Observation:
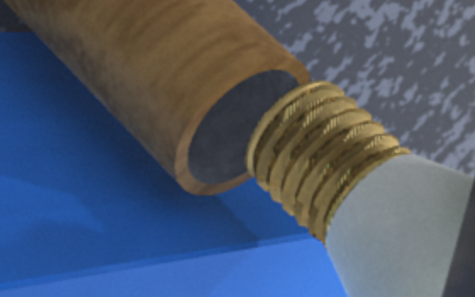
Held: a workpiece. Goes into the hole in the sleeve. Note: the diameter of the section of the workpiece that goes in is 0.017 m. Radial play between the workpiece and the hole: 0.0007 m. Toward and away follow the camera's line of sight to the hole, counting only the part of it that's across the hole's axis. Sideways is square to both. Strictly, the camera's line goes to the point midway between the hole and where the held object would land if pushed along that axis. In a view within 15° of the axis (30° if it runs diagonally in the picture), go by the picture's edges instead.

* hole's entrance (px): (245, 127)
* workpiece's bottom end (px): (291, 128)
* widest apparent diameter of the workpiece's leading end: 115 px
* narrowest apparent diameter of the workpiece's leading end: 57 px
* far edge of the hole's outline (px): (271, 151)
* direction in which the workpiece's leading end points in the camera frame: [-0.65, -0.58, 0.49]
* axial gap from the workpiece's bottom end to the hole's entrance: 1 mm
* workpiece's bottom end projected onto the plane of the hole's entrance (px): (286, 123)
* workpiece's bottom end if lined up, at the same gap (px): (250, 132)
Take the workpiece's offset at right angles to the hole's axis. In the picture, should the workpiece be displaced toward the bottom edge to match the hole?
Yes
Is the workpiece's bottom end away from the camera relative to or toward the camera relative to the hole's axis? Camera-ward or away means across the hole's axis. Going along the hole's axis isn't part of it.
away
